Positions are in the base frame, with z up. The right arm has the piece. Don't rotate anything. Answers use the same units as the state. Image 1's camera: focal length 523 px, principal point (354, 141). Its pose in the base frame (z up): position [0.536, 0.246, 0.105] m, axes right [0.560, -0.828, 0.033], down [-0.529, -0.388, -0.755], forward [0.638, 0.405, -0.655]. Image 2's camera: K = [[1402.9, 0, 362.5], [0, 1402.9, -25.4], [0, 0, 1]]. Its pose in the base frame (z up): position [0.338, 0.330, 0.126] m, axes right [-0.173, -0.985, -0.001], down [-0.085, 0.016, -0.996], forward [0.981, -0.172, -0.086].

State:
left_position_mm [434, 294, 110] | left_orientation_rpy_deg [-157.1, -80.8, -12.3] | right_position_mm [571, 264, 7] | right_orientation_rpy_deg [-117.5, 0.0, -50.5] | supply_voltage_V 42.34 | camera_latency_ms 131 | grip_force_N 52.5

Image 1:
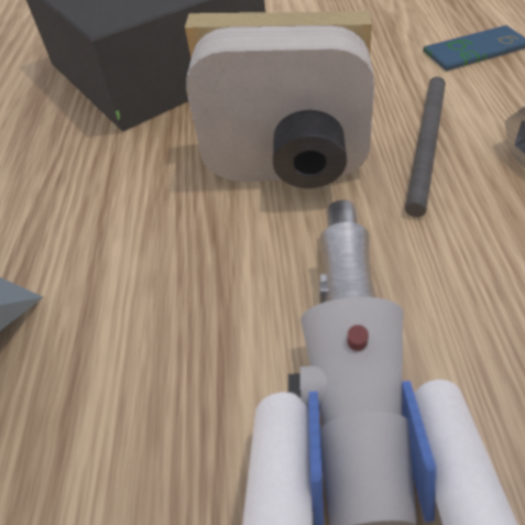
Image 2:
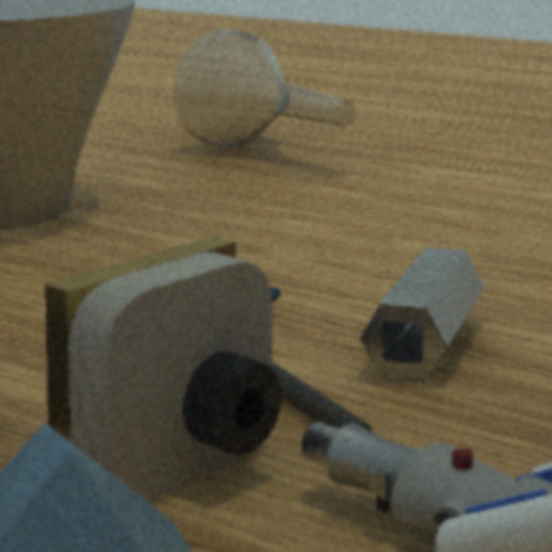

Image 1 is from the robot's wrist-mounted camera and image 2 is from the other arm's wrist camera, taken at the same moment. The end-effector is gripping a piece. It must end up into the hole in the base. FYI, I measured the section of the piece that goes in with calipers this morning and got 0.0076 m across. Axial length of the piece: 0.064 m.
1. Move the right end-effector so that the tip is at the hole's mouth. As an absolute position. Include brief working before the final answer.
Now at [571, 264, 7]
Move by [3, 12, 6]
x: 571 + 3 = 574
y: 264 + 12 = 276
z: 7 + 6 = 13
Answer: [574, 276, 13]
